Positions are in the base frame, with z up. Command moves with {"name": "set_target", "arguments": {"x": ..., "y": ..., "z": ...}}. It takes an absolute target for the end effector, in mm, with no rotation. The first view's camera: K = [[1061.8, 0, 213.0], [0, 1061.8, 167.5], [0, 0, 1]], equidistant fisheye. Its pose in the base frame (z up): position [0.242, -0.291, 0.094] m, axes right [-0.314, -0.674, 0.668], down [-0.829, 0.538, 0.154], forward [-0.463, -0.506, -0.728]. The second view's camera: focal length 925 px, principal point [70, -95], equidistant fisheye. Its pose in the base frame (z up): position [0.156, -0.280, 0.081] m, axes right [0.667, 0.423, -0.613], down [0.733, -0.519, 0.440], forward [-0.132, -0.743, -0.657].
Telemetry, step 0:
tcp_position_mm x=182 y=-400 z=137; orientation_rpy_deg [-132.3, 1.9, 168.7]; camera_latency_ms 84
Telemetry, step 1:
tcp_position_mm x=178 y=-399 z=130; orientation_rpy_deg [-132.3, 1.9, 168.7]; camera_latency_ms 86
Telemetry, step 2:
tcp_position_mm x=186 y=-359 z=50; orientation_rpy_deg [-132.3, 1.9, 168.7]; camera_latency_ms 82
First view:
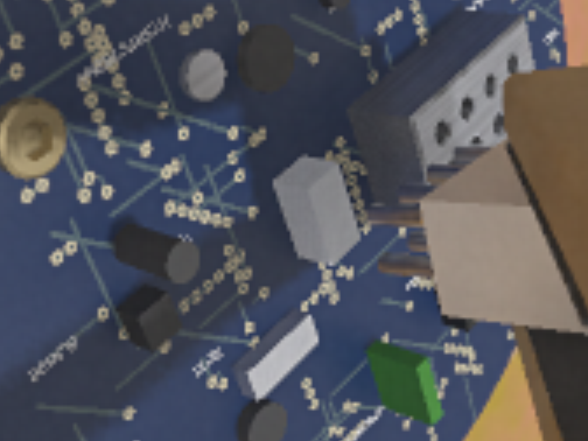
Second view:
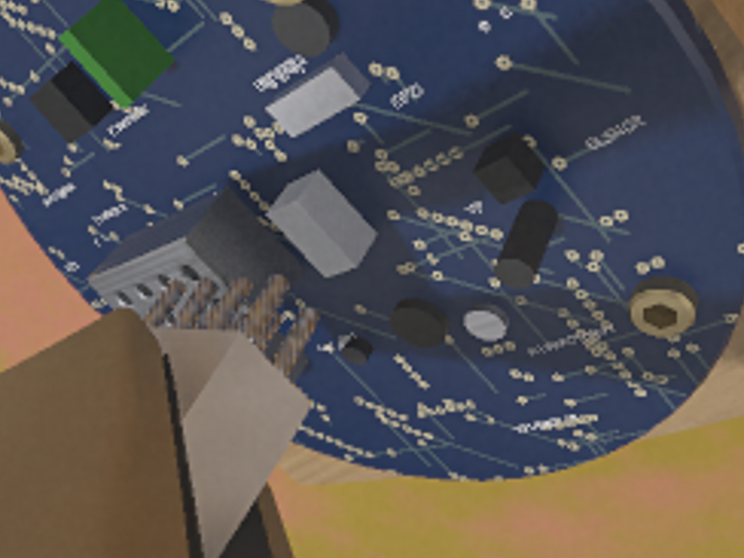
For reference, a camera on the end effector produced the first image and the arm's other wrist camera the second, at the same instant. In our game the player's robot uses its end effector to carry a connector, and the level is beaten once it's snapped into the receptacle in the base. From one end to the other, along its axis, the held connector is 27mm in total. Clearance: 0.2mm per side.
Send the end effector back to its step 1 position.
{"name": "set_target", "arguments": {"x": 178, "y": -399, "z": 130}}

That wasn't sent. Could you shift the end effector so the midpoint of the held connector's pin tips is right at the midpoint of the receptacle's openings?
{"name": "set_target", "arguments": {"x": 186, "y": -376, "z": 46}}
